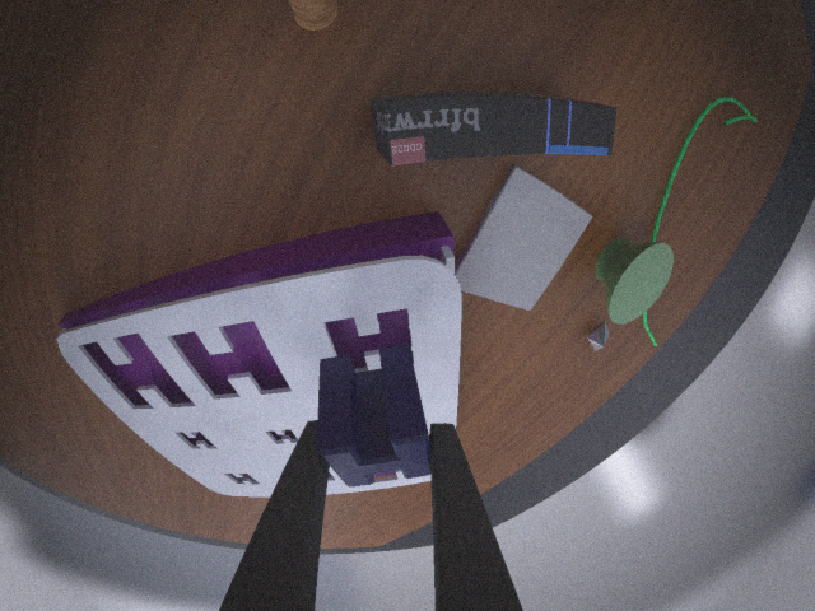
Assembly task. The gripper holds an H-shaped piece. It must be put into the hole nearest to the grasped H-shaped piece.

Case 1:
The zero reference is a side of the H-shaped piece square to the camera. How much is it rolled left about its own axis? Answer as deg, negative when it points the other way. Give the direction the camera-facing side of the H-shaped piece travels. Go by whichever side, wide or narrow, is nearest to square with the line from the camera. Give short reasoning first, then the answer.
Across its leading end, its midline runs from x=335, y=382 to x=409, y=370
Square to the camera, that would run from x=334, y=379 to x=409, y=373
So it's rolled about 7° left
So: 7

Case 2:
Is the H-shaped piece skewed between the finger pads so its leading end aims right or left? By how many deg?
left, 9°

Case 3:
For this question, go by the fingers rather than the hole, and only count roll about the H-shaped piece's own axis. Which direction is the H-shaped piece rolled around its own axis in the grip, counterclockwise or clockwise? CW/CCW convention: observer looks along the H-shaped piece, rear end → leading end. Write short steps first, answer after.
Across its leading end, its midline runs from x=335, y=382 to x=409, y=370
Square in the fingers, that would run from x=334, y=380 to x=409, y=372
So it's rolled about 6° counterclockwise
So: counterclockwise

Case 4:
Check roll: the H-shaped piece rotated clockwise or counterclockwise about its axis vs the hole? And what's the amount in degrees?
counterclockwise, 1°
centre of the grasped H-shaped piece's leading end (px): x=372, y=376
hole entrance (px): x=372, y=345
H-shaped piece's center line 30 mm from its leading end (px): x=380, y=452
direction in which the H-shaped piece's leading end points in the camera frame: [-0.15, -0.62, 0.77]
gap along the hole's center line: 15.8 mm
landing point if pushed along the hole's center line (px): x=369, y=345
